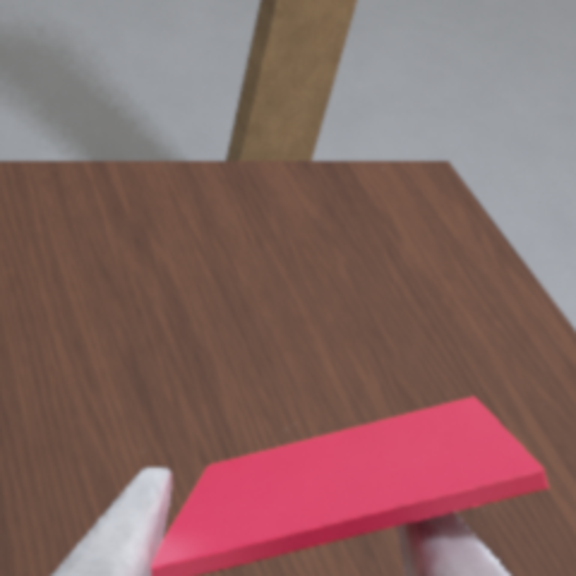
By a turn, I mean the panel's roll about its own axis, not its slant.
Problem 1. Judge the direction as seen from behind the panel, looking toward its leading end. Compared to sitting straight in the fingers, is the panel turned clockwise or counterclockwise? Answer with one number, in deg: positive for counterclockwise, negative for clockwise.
+15.3

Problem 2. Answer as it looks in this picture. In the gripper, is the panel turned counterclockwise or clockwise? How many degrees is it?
Counterclockwise, 15.3°

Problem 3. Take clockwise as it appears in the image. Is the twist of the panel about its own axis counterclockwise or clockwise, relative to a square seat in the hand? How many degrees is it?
Counterclockwise, 15.3°

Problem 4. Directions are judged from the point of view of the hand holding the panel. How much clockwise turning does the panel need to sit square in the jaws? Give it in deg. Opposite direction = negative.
+15.3
